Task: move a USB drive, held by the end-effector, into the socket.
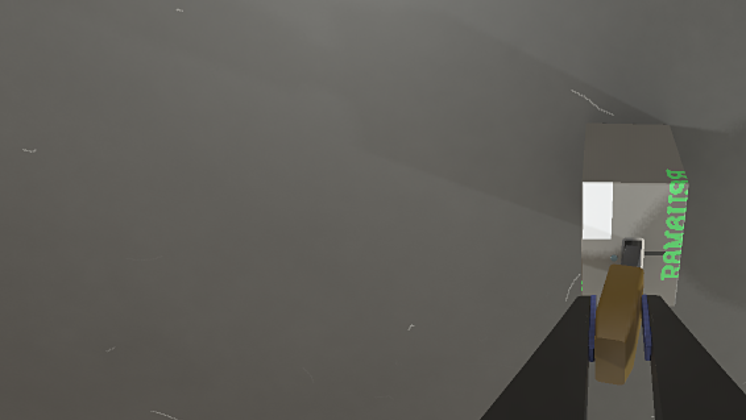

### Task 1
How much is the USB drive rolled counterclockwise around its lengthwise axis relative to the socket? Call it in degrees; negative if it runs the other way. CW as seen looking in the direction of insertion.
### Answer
1.4

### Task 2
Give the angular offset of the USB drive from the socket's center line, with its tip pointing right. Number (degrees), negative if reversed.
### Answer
12.3

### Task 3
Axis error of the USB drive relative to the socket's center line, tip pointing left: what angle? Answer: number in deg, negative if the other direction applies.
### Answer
-12.3

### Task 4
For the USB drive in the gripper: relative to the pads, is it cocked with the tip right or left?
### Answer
right

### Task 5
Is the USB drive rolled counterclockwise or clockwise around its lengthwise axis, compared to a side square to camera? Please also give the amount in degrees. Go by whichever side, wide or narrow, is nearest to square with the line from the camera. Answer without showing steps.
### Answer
9.0 degrees counterclockwise

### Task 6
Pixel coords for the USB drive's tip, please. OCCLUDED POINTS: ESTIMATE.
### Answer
[633, 262]

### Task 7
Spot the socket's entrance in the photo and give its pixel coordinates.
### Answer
[632, 257]

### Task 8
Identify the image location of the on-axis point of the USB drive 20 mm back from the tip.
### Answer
[621, 314]

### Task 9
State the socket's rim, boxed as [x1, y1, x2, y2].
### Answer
[622, 239, 642, 274]

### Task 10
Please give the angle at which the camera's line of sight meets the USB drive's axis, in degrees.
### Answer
40.1

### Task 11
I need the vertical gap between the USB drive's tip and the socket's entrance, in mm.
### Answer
1

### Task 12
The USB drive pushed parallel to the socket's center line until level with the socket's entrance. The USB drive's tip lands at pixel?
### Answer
[633, 261]
